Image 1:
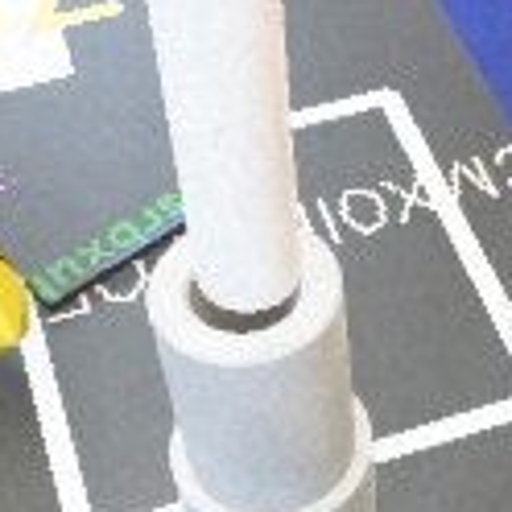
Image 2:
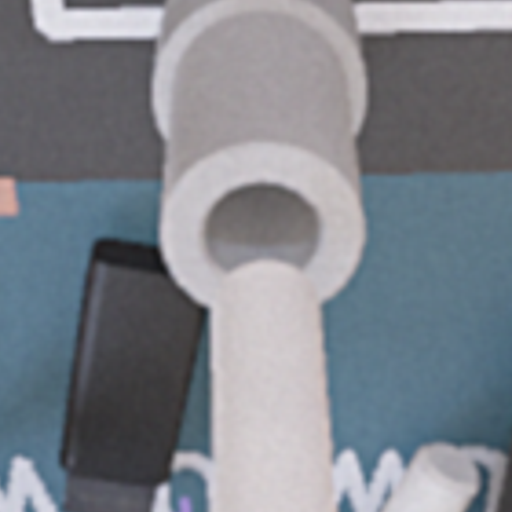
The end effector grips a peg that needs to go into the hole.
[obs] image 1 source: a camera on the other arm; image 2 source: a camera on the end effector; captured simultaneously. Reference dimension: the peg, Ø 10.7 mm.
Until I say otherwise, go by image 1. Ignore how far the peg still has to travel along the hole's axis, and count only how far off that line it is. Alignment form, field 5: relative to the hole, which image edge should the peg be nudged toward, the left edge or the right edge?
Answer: Left edge
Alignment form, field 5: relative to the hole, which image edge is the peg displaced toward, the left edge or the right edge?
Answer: Right edge
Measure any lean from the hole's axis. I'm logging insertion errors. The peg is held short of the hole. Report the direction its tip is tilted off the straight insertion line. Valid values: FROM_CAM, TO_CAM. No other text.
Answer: FROM_CAM
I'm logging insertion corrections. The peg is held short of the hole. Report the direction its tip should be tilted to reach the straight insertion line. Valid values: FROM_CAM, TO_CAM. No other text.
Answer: TO_CAM
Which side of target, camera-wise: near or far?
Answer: Near.
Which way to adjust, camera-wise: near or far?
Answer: Far.
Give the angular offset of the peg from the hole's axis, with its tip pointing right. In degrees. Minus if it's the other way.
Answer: -1.3
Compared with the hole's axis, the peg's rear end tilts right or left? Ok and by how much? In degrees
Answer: right, 1.3°
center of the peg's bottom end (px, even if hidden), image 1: (250, 276)
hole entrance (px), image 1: (244, 285)
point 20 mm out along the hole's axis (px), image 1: (221, 148)
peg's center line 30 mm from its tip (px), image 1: (221, 54)
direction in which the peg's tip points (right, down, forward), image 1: [-0.02, 0.57, 0.82]
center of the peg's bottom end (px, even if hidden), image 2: (265, 298)
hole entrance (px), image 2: (262, 237)
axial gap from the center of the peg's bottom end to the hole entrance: 5.4 mm
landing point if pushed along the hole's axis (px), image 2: (264, 268)
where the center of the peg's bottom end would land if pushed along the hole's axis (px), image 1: (255, 310)
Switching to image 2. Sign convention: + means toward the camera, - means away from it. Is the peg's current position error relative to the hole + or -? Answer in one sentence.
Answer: The error is -.
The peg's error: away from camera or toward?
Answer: Away from the camera.
